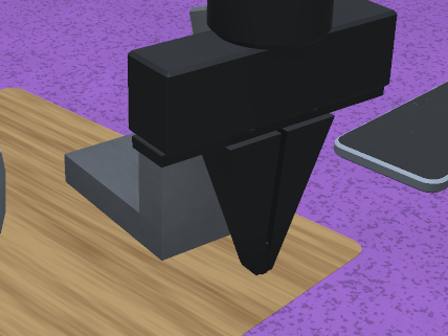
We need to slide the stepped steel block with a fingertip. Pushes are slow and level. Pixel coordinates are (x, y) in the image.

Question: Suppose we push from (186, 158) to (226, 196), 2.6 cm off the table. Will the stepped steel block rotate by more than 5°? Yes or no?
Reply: Yes
